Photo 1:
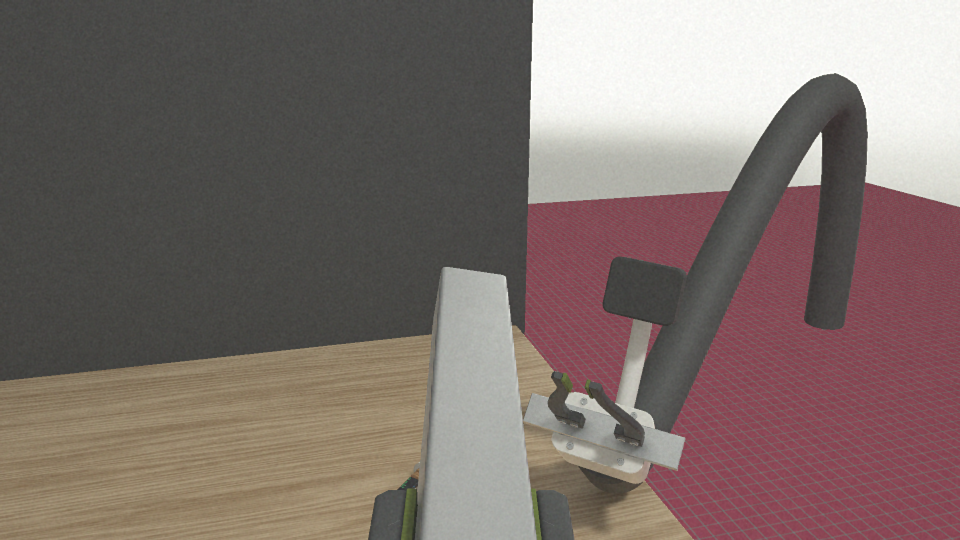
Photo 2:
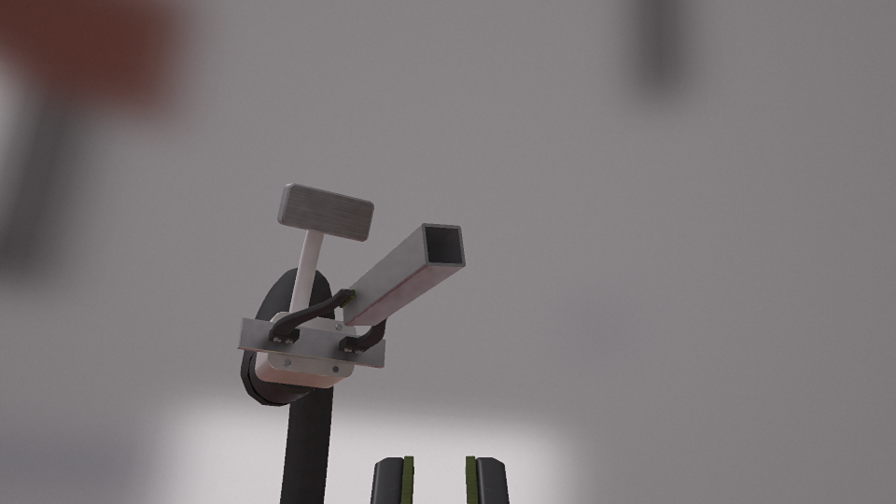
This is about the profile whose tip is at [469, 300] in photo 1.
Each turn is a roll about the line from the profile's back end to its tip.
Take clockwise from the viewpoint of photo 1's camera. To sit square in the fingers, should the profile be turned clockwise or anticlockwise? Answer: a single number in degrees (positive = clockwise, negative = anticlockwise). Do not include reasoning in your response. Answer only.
-9
